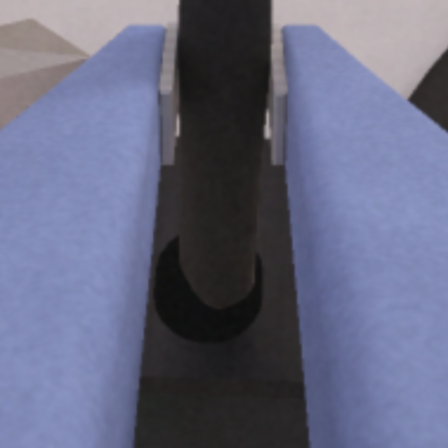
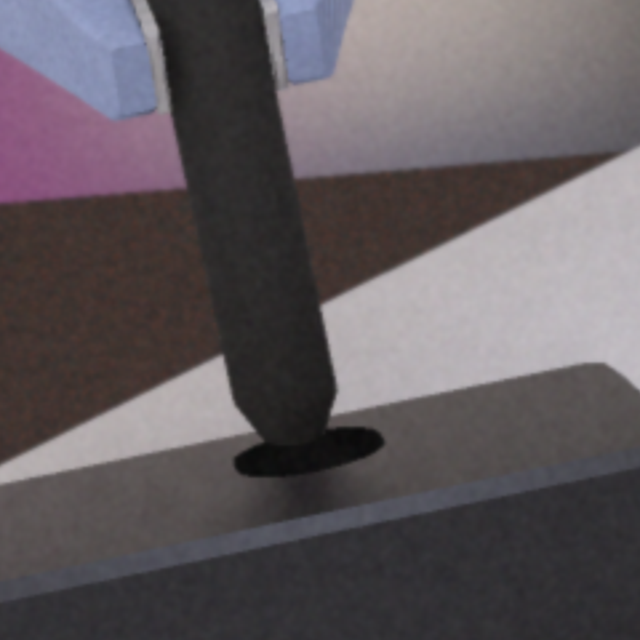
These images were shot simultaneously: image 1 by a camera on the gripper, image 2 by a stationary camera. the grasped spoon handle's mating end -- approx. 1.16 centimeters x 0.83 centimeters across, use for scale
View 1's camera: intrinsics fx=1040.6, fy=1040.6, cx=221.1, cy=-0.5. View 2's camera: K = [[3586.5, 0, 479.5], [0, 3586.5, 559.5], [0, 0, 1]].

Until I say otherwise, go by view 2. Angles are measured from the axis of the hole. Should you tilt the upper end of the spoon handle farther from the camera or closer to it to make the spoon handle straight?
farther
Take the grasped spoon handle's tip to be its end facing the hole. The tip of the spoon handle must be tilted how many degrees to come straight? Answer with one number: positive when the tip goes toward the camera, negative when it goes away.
+4°
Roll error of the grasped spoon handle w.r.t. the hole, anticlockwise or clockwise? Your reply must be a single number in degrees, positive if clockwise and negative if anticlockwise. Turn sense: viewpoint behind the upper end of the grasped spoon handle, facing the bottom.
-28
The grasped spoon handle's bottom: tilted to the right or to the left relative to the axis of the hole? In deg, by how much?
Right, 1 degree
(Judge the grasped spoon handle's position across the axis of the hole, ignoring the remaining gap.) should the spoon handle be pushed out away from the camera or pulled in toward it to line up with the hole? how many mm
pulled in toward the camera, 1 mm
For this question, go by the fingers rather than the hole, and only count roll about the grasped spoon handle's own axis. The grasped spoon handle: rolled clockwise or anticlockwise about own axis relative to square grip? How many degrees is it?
Anticlockwise, 26 degrees
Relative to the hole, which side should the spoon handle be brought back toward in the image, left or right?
Right
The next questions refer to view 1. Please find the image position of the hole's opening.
(208,282)
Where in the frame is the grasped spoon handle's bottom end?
(215,286)
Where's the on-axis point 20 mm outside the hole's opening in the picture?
(207,190)
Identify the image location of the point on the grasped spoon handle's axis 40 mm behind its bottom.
(223,60)
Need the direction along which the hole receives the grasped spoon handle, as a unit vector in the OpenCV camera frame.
[0.00, 0.73, 0.68]
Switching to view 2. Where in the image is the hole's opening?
(308,451)
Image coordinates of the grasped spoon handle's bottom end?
(293,435)
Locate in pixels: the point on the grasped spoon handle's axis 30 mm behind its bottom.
(229,133)
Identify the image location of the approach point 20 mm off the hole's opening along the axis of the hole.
(269,248)
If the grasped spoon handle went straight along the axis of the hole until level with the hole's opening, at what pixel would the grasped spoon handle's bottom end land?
(296,450)
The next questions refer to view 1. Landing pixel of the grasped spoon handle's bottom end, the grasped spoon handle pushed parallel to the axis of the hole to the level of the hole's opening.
(215,292)
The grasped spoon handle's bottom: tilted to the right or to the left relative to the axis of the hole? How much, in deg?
Left, 1 degree
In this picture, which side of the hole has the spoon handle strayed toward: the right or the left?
It has strayed toward the right.
